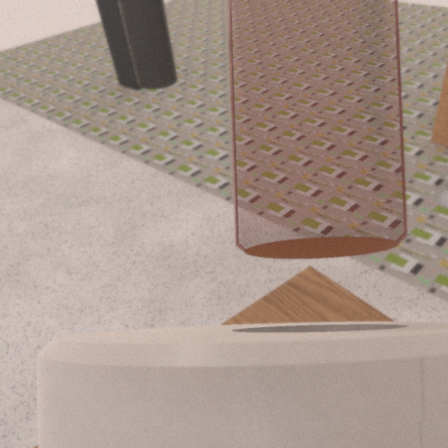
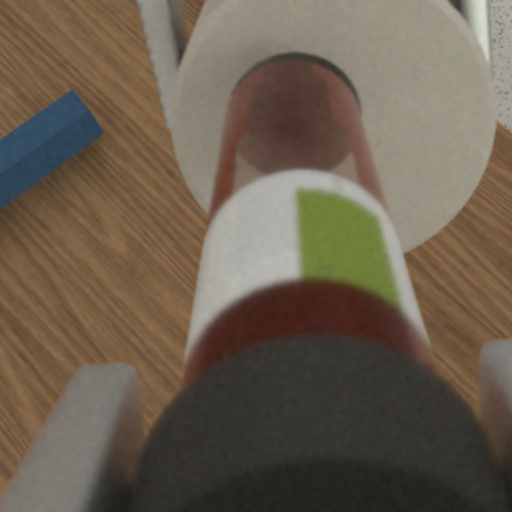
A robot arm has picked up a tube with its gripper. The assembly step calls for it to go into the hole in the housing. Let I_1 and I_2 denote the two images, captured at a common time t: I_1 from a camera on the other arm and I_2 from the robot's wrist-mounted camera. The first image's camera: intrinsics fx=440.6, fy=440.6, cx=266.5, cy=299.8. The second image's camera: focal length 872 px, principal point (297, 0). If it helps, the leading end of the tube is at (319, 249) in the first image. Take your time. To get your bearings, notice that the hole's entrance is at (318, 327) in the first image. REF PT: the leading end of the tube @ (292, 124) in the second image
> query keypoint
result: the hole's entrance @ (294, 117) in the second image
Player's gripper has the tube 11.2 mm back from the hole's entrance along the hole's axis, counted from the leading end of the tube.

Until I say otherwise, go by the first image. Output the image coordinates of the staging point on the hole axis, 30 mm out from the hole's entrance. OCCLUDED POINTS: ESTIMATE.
(311, 127)
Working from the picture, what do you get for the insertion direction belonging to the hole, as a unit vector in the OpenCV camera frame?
[0.03, 1.00, -0.03]
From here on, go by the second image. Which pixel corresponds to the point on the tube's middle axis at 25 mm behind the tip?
(296, 181)
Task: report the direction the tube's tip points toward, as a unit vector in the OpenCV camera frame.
[-0.03, -0.20, 0.98]
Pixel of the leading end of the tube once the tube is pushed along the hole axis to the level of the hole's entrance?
(291, 103)
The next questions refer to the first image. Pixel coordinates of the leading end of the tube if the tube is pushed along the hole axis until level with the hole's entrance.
(322, 328)
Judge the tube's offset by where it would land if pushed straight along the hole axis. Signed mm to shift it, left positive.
0.6 mm
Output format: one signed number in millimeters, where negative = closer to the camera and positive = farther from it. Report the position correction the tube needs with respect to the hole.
2.7
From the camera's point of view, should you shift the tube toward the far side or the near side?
The far side
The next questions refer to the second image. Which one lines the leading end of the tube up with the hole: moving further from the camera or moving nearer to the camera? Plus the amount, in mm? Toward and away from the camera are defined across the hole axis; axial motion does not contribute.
2.7 mm further
